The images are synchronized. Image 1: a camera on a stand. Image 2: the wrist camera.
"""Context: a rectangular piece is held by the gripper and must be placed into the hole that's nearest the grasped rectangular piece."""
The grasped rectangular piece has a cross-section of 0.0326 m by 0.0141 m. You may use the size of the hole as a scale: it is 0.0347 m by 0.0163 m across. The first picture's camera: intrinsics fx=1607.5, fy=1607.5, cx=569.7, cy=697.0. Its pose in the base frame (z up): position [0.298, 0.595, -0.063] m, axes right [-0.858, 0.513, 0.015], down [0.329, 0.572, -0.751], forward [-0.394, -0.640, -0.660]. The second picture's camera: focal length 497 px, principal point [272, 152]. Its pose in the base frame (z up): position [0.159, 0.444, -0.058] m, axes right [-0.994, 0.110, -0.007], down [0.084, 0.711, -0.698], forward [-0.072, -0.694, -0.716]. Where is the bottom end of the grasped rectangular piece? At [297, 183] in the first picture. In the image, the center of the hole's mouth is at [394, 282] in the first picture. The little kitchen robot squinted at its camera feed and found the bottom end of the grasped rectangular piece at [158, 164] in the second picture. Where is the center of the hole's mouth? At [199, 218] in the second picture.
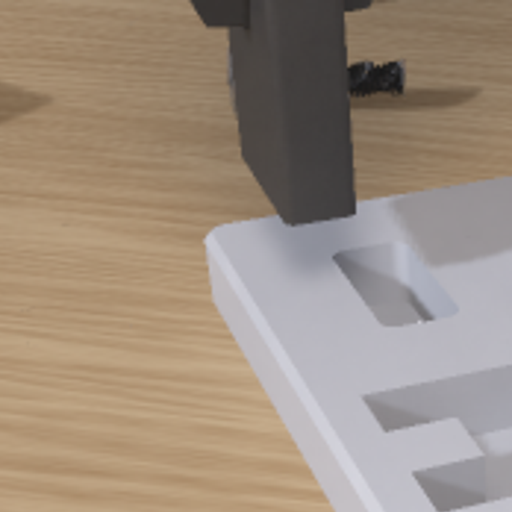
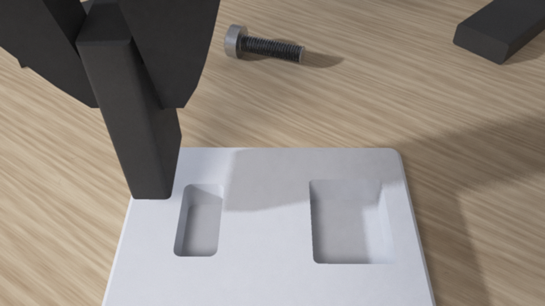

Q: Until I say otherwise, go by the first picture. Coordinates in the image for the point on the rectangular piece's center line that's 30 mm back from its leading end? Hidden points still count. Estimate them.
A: [284, 26]
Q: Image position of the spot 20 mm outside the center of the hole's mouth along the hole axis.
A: [388, 186]
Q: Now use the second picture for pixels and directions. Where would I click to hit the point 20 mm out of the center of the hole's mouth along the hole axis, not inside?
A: [193, 184]
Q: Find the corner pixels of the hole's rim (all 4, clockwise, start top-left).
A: [184, 183], [224, 184], [216, 256], [172, 256]
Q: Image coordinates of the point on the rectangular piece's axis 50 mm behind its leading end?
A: [128, 57]
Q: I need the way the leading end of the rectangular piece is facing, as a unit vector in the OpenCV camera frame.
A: [0.01, 0.66, 0.75]
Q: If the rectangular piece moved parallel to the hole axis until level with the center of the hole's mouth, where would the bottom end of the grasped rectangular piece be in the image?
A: [166, 195]
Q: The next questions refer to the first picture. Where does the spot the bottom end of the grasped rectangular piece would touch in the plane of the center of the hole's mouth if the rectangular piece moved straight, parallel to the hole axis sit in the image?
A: [306, 272]
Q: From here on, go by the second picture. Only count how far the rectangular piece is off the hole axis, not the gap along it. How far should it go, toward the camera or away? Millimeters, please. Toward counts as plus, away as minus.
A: +15 mm
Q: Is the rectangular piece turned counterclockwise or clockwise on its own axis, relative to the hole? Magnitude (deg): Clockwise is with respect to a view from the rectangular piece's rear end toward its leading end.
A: 0°
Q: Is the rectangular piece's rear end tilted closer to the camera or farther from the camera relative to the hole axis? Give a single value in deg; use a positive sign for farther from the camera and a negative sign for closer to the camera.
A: -3
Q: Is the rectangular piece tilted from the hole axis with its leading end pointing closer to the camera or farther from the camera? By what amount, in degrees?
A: farther, 3°
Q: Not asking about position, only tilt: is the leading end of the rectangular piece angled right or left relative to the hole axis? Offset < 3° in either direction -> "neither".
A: neither
